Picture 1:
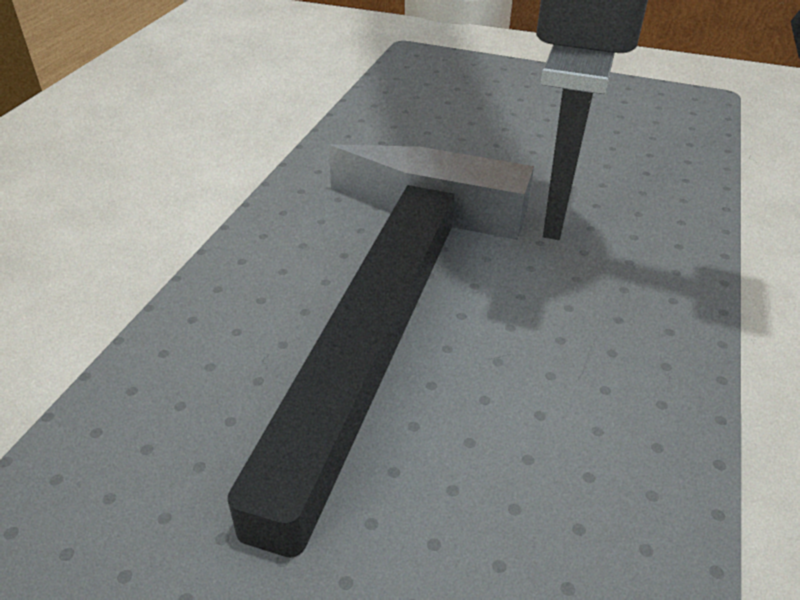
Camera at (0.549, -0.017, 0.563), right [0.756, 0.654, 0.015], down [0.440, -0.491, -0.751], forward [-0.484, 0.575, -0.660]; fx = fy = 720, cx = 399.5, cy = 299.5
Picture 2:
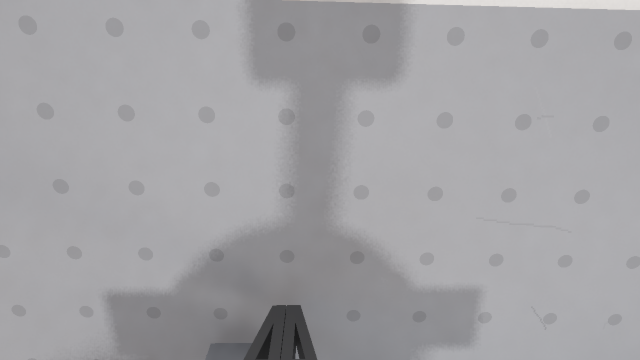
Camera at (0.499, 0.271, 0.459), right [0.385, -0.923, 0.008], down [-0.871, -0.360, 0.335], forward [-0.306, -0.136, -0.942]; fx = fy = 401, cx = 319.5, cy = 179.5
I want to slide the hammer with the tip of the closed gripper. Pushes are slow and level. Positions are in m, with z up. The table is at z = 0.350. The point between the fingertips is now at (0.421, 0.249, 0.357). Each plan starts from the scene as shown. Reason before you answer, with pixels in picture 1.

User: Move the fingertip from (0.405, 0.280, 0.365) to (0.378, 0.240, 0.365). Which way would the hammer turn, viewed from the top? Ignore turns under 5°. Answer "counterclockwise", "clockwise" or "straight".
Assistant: Center of mass: (437, 200)
Path: (561, 182) to (471, 194)
Looking along the push, its line passes 0.003 m left of the center of mass.
That leaves almost no lever to turn it.
Answer: straight

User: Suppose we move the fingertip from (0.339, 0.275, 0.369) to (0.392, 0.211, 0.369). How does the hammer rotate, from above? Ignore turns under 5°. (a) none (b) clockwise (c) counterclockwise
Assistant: Center of mass: (437, 200)
Path: (453, 135) to (459, 222)
Looking along the push, its line passes 0.010 m left of the center of mass.
Pushing on the left turns it clockwise.
Answer: b

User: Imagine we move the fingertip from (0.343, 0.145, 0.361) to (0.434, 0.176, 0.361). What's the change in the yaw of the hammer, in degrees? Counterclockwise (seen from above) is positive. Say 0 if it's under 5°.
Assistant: Center of mass: (437, 200)
Path: (283, 260) to (486, 315)
Looking along the push, its line passes 0.070 m right of the center of mass.
Pushing on the right turns it counterclockwise.
Answer: 38
